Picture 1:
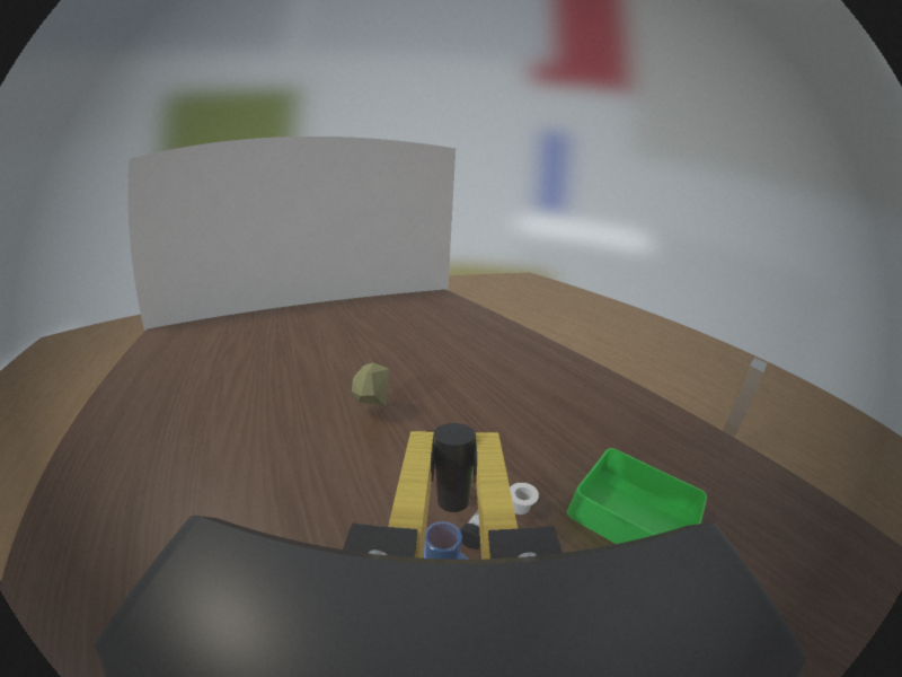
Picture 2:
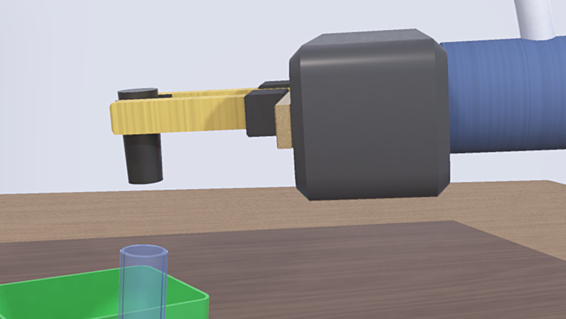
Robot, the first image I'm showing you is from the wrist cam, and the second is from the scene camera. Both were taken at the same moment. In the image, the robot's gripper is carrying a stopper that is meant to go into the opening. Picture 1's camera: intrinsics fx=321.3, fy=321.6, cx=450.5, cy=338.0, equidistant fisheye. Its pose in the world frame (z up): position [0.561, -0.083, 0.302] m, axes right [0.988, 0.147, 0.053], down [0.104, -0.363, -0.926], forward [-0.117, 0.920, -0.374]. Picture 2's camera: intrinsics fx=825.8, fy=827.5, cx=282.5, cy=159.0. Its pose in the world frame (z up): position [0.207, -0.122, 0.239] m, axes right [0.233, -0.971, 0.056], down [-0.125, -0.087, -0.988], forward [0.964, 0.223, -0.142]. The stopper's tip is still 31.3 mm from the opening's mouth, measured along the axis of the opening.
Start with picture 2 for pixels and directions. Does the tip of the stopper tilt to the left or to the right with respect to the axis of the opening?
Right
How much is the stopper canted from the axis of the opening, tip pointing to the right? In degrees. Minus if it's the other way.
+7
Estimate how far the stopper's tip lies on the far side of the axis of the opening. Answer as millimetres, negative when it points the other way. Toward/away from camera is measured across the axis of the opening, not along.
+4.2
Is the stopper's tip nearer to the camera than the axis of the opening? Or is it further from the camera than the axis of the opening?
Further
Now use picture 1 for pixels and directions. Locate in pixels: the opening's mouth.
[443, 535]
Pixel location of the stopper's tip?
[453, 501]
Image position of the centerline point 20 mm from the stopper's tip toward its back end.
[453, 471]
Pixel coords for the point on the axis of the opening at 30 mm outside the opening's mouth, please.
[445, 504]
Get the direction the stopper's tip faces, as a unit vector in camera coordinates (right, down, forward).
[-0.01, 0.96, 0.27]
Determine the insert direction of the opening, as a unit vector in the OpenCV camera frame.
[-0.05, 0.93, 0.37]
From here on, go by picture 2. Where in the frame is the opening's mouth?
[144, 250]
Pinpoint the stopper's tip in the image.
[145, 181]
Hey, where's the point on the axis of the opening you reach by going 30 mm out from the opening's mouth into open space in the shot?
[146, 185]
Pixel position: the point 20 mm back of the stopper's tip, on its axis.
[141, 137]
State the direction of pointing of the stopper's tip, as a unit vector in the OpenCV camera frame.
[0.06, 0.98, 0.18]
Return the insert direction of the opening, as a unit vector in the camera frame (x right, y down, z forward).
[-0.06, 0.99, 0.14]
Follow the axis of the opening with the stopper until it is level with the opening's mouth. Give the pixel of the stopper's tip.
[143, 248]
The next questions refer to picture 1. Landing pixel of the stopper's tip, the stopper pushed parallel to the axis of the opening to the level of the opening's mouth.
[450, 534]
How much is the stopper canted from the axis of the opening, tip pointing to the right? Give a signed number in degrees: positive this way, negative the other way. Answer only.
+3
